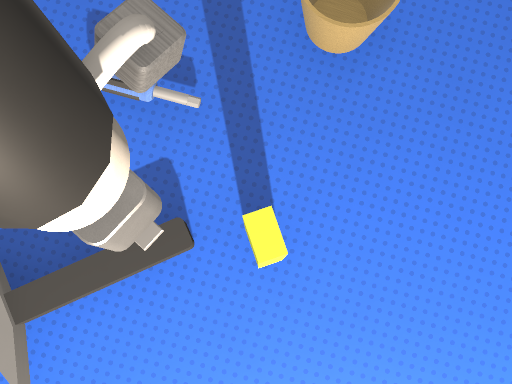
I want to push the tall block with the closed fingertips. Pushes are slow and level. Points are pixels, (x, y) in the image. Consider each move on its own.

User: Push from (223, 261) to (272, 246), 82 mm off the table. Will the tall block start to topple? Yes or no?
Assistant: Yes

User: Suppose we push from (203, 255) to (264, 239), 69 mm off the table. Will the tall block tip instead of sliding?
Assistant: Yes.
